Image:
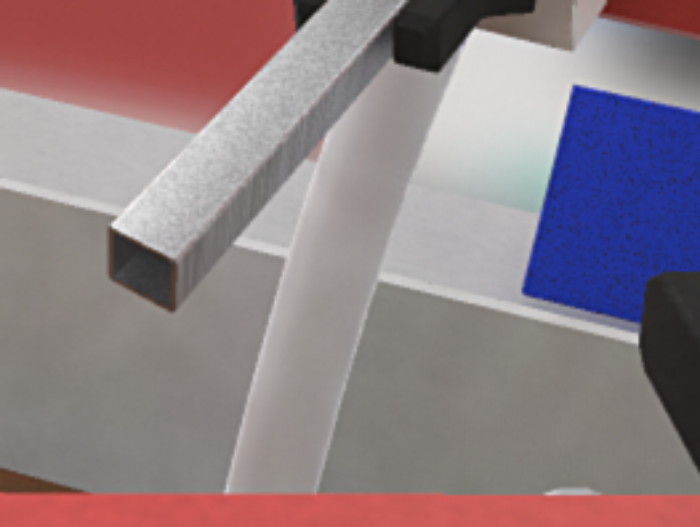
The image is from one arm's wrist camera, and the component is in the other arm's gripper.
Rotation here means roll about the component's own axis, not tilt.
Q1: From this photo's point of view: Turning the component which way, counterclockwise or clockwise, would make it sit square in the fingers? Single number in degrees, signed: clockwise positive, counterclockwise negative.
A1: -11
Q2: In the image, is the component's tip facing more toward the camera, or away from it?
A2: toward
